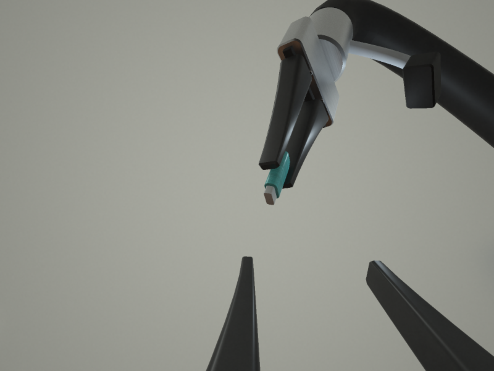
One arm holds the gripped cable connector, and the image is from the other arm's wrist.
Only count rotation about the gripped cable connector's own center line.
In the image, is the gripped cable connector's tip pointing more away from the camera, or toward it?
Toward

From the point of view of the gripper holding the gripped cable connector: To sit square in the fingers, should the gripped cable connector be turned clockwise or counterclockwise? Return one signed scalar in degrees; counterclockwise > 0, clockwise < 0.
-18

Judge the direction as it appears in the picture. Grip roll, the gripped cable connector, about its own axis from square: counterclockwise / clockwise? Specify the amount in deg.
18 deg clockwise
